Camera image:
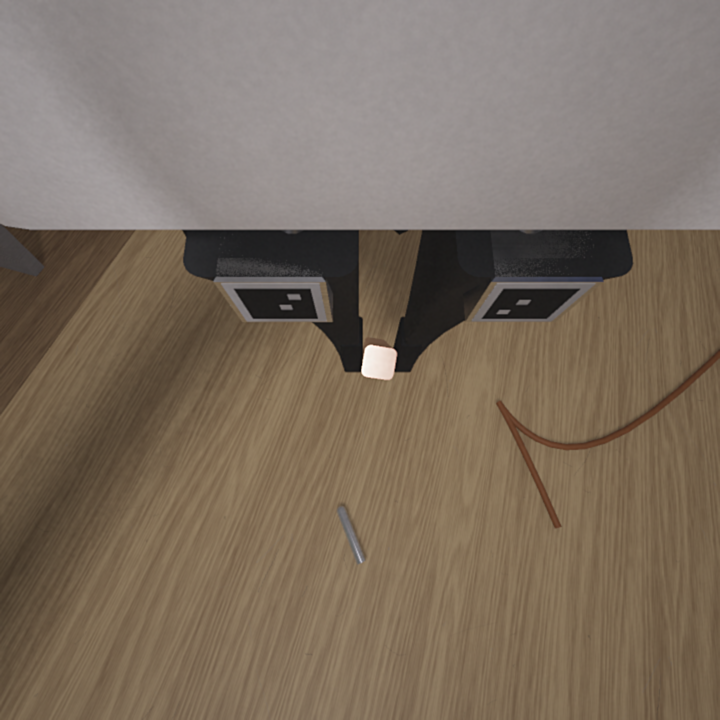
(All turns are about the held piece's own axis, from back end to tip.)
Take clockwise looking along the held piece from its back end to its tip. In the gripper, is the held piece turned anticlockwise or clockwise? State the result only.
clockwise

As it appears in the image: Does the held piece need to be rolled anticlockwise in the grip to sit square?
yes

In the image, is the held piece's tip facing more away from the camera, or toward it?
away

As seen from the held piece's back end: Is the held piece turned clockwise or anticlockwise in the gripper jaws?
clockwise
